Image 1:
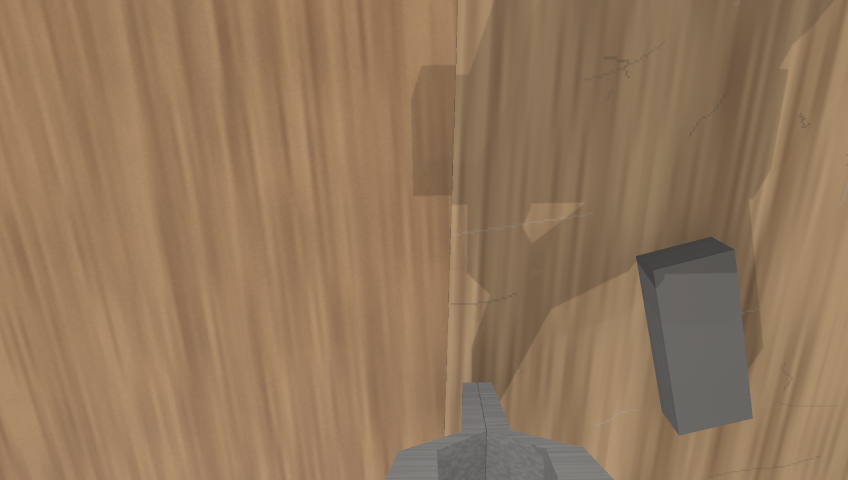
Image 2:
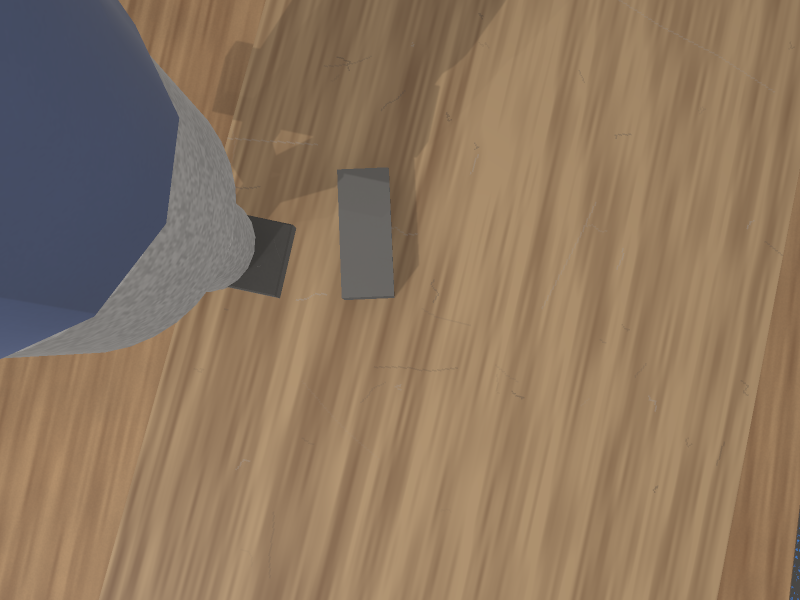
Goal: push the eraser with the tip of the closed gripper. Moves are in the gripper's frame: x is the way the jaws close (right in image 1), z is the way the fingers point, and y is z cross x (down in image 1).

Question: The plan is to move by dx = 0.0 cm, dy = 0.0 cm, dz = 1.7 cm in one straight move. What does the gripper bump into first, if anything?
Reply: The table

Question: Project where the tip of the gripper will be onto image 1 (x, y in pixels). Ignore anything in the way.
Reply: (471, 379)

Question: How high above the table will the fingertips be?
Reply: -1.1 cm
